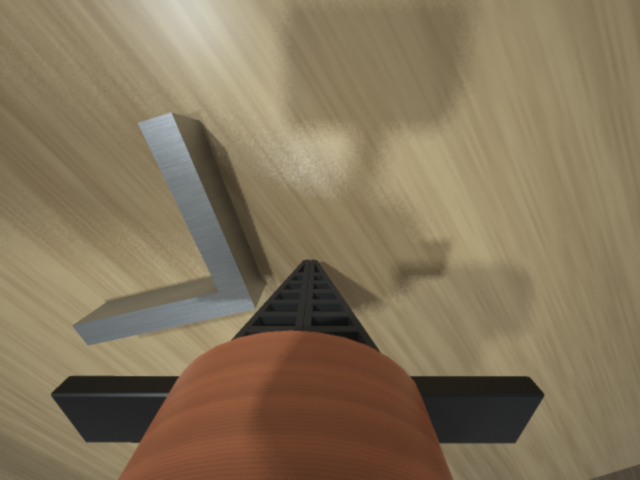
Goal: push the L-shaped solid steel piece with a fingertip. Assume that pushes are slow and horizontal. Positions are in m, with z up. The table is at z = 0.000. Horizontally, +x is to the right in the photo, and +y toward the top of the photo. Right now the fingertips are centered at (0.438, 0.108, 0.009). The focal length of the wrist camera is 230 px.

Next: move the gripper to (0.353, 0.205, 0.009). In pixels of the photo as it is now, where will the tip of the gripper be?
(133, 89)

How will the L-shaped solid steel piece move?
It slides, and turns counterclockwise by about 15° (seen from above).
